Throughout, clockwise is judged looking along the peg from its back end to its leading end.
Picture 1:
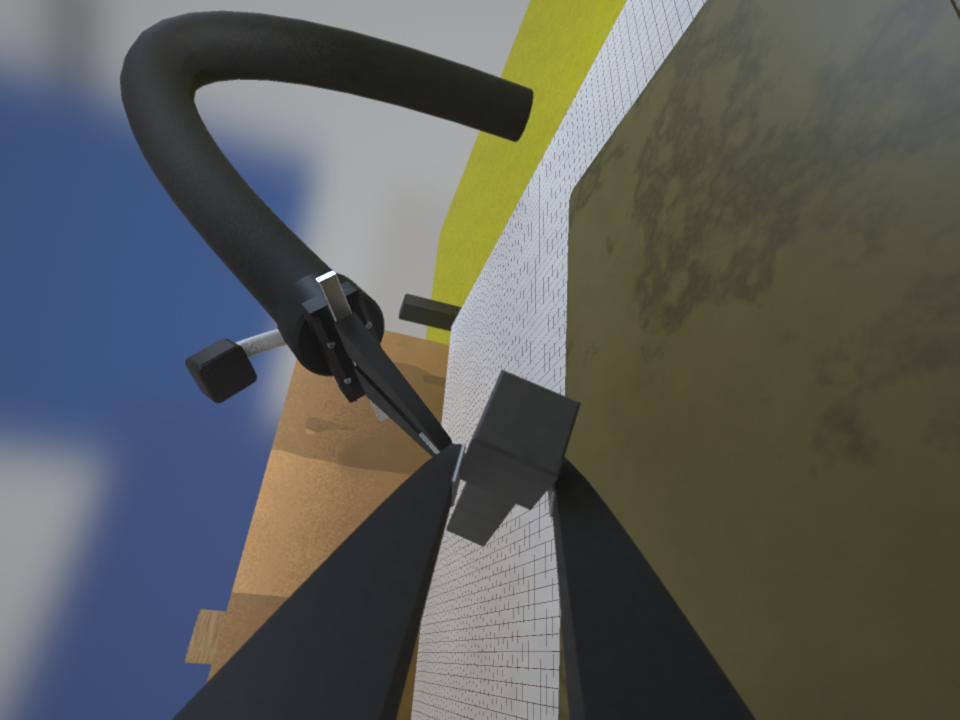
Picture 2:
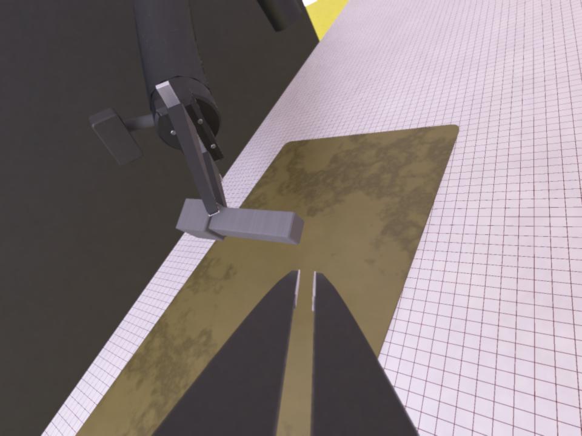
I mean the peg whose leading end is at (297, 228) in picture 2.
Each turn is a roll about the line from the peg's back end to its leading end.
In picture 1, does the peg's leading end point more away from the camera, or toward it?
away
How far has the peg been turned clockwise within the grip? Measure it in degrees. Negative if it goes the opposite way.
15
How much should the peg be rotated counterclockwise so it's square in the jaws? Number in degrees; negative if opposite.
15
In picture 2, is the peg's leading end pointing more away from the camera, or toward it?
toward
